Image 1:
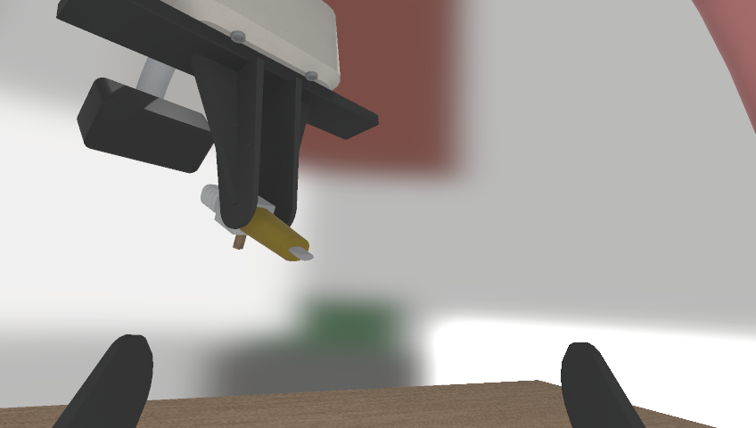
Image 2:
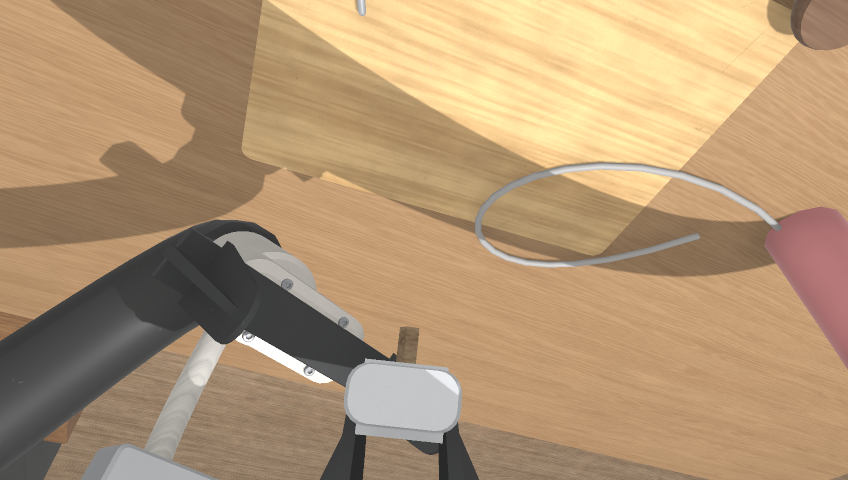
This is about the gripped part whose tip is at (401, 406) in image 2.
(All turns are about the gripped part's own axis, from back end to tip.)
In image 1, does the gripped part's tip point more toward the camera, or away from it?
Toward
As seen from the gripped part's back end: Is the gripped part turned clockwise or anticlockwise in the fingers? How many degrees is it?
Clockwise, 5°
